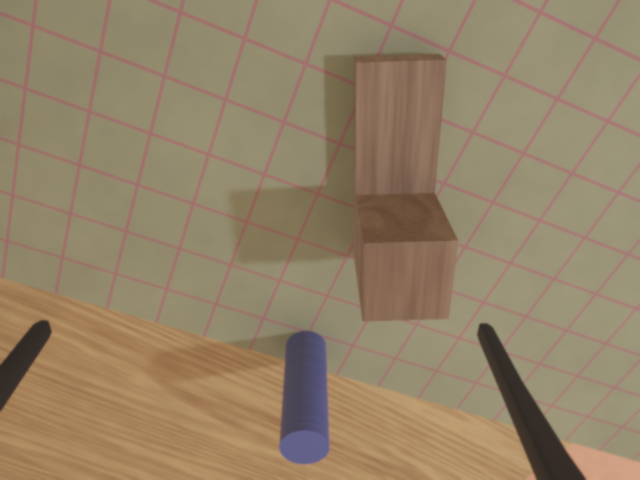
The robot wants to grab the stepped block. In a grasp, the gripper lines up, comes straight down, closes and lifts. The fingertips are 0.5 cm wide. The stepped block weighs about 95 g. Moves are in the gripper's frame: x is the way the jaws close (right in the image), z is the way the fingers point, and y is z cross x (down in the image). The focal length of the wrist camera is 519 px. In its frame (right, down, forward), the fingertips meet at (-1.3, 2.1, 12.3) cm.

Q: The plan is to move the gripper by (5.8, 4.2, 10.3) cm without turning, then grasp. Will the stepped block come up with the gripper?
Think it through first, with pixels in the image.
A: Open fingertips: (303, 252) and (526, 255)
Their height above the table: 6.2 cm
Way in: clear.
The fingers overlap it by 0.3 cm from their tips.
Width at the pads: 4.1 cm
Once gripped, the pads press on it head-on.
Weight: about 95 g
Center of mass: (397, 216), 0.1 cm horizontally from the middle of where it's gripped
The pads can hold that.
Answer: Yes
